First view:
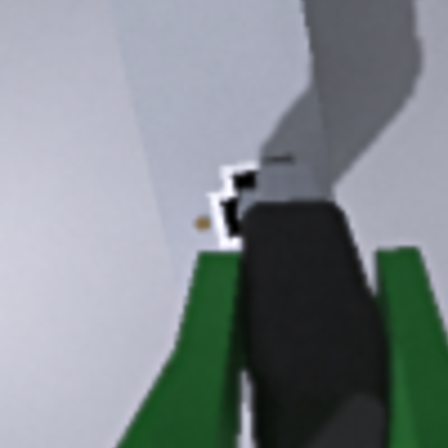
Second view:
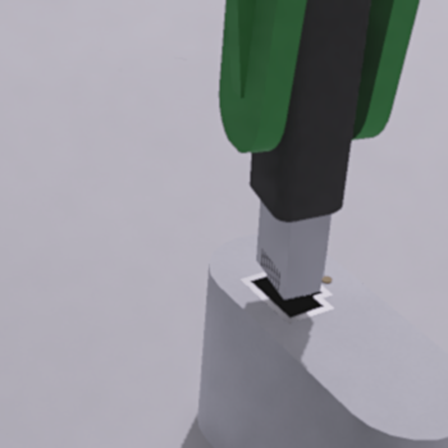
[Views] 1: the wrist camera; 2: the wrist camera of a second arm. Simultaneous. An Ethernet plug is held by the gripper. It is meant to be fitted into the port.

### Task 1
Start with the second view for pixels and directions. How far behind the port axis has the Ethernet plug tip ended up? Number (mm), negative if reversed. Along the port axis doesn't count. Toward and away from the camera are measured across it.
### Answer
-3.6

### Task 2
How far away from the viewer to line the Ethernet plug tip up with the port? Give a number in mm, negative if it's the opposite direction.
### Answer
3.6

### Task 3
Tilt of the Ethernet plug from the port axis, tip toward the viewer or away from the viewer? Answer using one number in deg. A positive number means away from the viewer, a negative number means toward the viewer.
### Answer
1.7

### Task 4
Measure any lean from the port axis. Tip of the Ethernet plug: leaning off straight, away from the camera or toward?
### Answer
Away

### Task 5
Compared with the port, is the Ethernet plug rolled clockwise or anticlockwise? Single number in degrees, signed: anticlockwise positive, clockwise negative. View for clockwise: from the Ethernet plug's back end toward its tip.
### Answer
-10.8

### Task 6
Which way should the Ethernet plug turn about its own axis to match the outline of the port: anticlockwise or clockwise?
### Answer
Anticlockwise

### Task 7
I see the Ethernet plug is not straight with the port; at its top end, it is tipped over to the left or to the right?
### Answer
It is tipped to the left.

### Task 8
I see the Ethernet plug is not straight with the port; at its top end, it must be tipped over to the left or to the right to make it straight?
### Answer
It must be tipped to the right.
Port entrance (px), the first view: [267, 212]
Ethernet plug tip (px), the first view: [283, 207]
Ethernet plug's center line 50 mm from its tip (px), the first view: [327, 427]
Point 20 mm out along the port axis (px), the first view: [269, 277]
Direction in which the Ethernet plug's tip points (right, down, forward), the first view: [-0.08, -0.39, 0.92]
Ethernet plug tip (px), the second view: [287, 276]
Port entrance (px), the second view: [286, 293]
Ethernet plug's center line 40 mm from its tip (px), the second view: [310, 39]
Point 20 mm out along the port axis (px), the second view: [301, 190]
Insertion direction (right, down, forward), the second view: [-0.05, 0.72, 0.70]
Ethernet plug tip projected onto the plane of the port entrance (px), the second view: [283, 305]
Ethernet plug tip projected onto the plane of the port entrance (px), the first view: [282, 190]
